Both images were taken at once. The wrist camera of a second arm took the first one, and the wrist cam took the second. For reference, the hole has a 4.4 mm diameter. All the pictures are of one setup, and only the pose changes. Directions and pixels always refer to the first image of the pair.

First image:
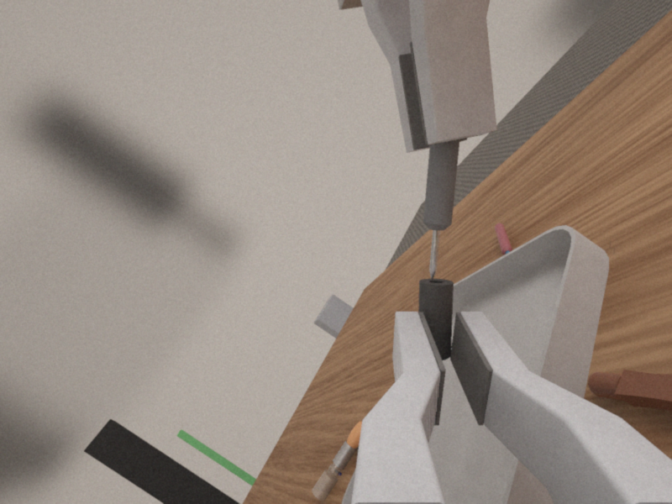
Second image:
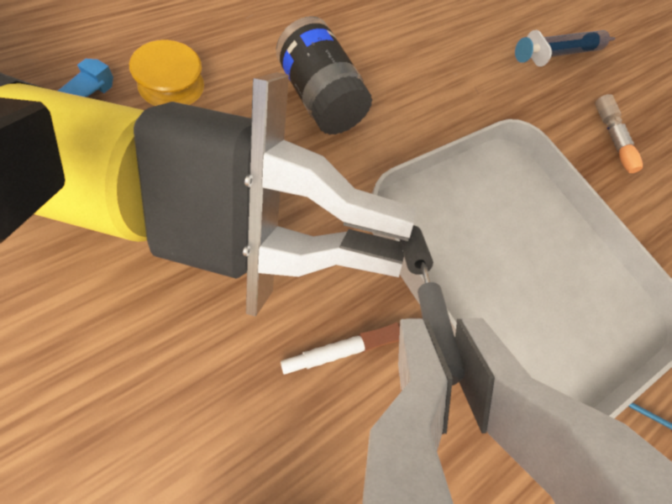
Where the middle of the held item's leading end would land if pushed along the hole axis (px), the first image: (432, 281)
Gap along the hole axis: 0.4 mm

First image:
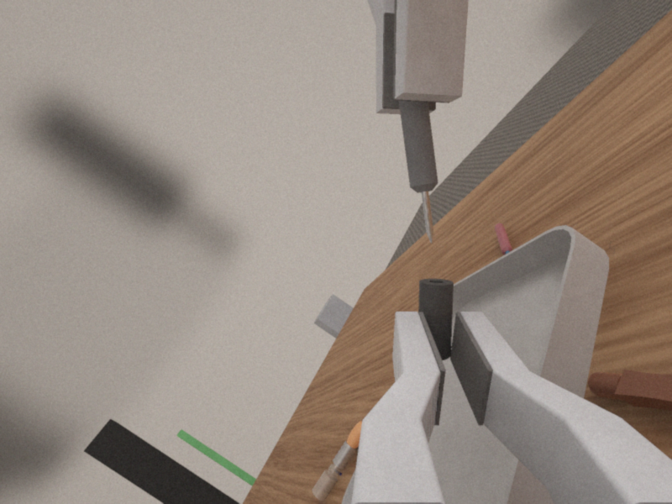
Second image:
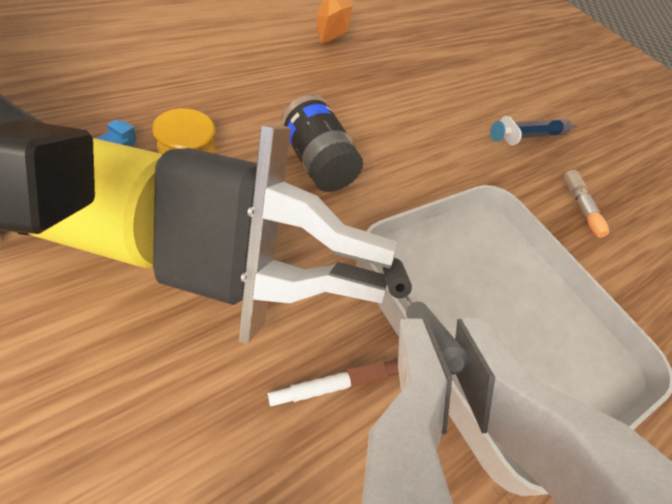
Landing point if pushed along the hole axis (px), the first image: (430, 281)
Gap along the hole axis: 12.2 mm

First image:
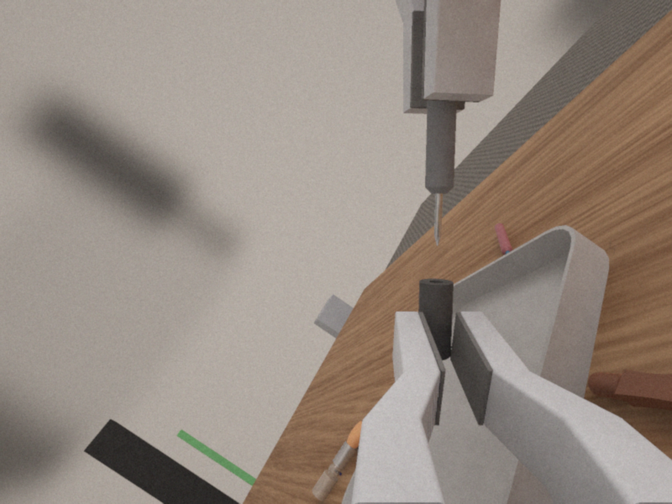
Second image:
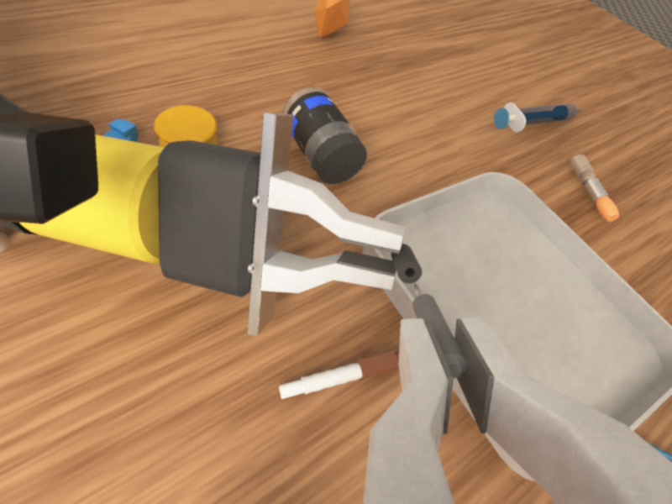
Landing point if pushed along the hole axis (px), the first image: (436, 281)
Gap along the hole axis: 11.4 mm

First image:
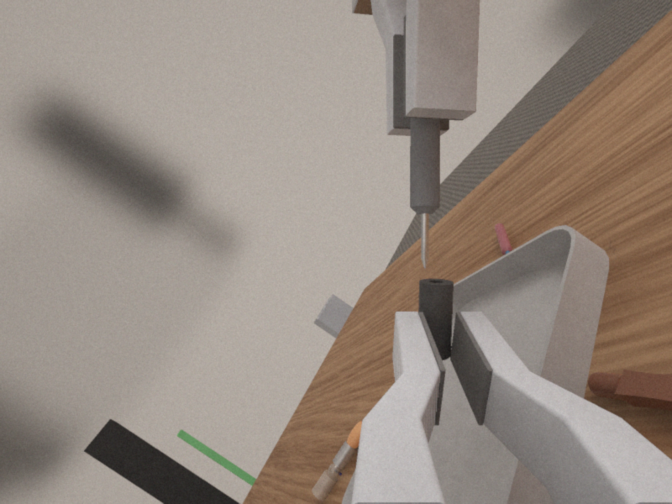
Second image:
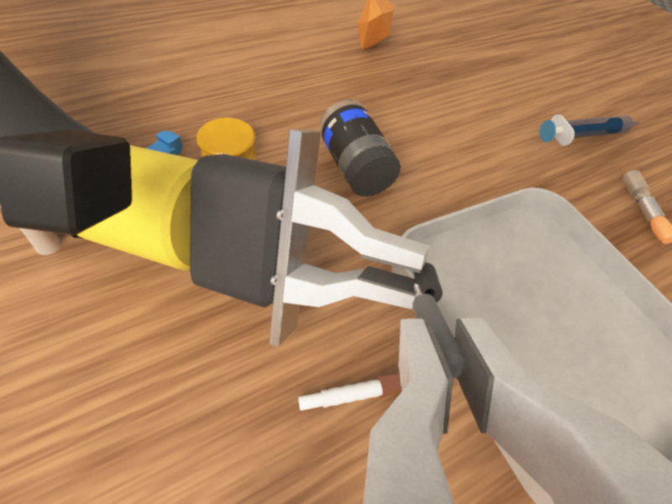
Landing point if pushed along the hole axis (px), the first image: (424, 287)
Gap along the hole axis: 5.5 mm

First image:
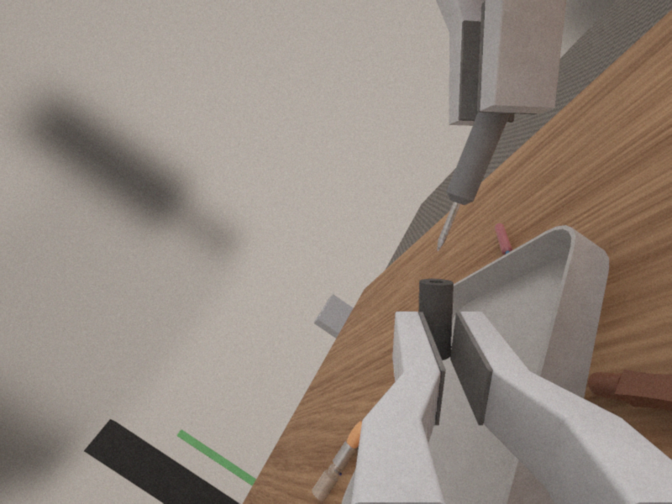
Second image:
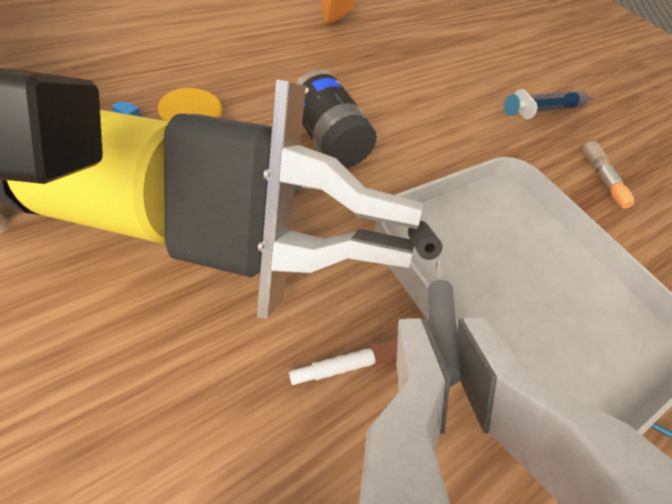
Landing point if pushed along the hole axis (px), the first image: (436, 280)
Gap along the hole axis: 9.6 mm

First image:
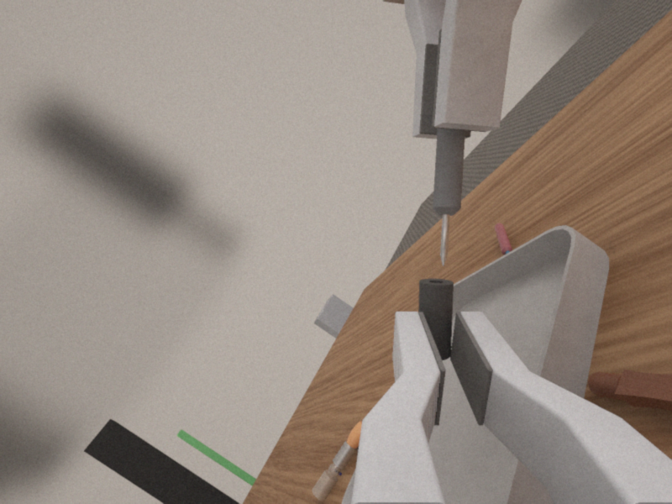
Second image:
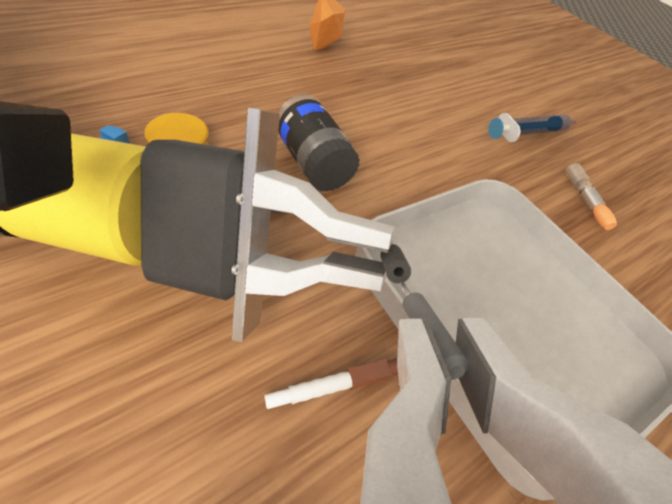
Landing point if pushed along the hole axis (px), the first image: (442, 281)
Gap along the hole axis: 5.0 mm
